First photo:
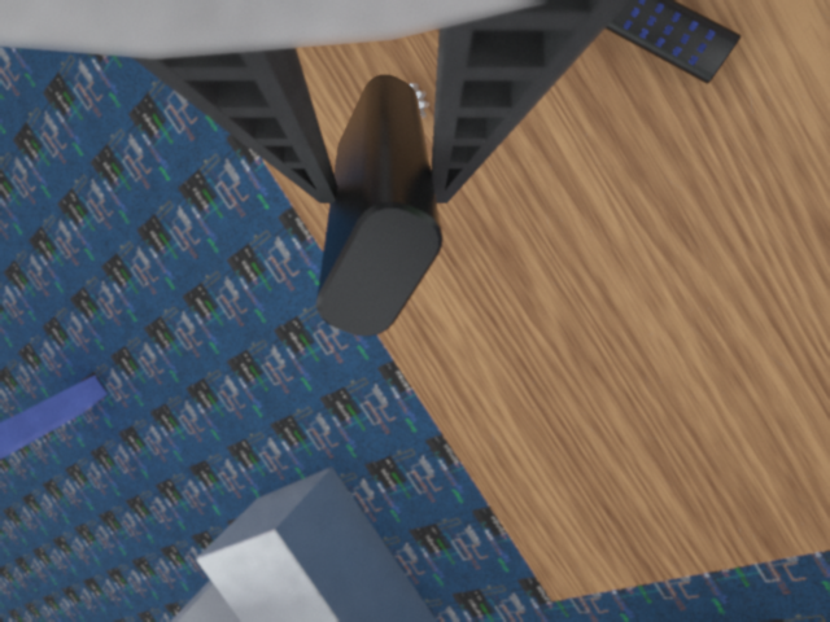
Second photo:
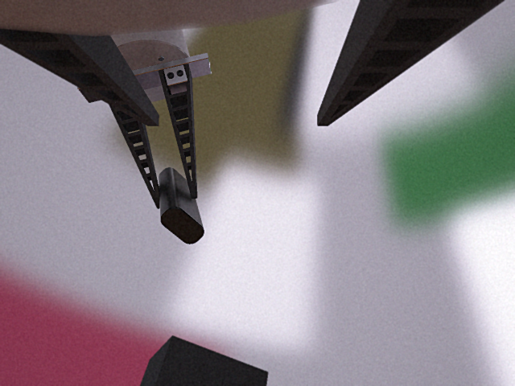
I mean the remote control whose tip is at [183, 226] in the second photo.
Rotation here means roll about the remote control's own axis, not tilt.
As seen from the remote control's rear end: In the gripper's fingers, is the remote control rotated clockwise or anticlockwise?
clockwise
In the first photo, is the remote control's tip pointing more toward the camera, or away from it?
away
